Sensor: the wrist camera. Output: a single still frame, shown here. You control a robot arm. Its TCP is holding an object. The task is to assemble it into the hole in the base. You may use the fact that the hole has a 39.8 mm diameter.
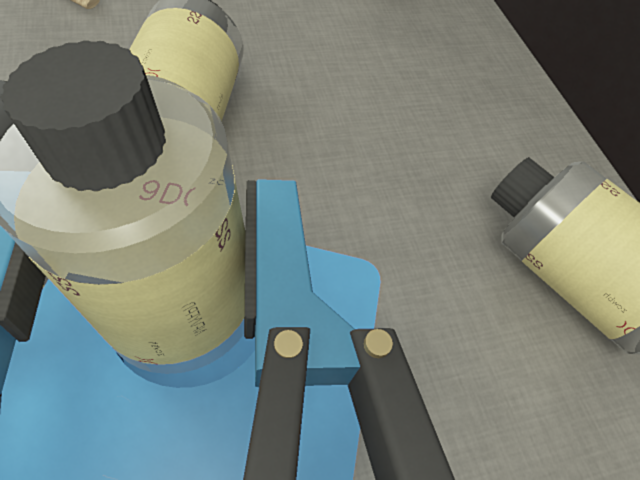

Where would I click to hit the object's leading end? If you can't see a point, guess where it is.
(182, 302)
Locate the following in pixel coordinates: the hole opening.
(190, 309)
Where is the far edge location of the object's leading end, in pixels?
(171, 249)
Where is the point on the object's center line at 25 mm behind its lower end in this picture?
(156, 248)
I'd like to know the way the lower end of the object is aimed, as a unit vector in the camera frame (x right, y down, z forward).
[-0.01, 0.56, 0.83]
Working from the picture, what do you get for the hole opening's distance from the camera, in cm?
13.0 cm
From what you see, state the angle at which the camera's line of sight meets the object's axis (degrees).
30
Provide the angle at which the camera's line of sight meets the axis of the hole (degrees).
24
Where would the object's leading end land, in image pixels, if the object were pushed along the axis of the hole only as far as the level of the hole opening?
(184, 310)
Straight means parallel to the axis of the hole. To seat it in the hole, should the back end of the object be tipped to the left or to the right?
right
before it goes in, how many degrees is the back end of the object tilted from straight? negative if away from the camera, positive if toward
-4°
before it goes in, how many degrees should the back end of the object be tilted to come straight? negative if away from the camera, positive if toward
+4°
